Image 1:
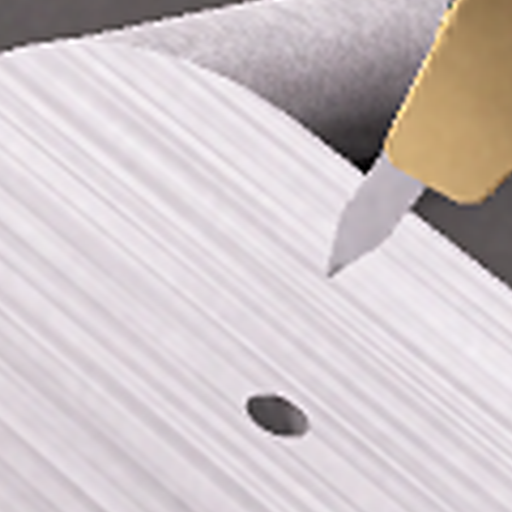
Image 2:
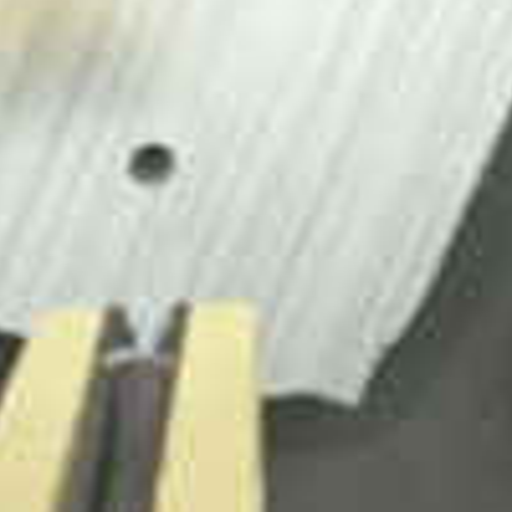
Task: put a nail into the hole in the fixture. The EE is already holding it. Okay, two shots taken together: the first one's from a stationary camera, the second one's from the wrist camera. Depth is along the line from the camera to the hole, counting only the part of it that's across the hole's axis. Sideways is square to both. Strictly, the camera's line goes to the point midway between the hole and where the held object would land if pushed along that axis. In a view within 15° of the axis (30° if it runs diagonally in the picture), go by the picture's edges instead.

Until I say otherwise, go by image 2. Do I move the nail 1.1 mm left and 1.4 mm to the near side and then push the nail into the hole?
Not yet. That move goes the wrong way. Tilt the nail's tail end 13° right and 4° to the near side, pivoting on its tip. Shift the nail 1.1 mm left and 1.4 mm to the far side. Then guide it straight in.
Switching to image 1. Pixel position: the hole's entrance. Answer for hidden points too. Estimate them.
[277, 415]
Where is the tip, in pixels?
[328, 274]
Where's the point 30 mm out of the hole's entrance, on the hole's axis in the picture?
[437, 108]
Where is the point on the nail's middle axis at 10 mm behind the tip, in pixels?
[387, 192]
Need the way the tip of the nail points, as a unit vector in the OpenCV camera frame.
[-0.26, 0.52, 0.82]
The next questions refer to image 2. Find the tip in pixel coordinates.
[173, 205]
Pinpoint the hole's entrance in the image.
[152, 164]
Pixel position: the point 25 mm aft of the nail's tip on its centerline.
[145, 366]
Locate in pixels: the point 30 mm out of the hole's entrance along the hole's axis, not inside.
[184, 306]
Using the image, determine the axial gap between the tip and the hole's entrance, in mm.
13.0 mm
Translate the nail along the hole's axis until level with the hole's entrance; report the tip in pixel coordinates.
[160, 150]
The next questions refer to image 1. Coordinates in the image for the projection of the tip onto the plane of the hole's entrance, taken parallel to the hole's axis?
[262, 401]
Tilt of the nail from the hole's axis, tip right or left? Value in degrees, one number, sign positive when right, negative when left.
-6
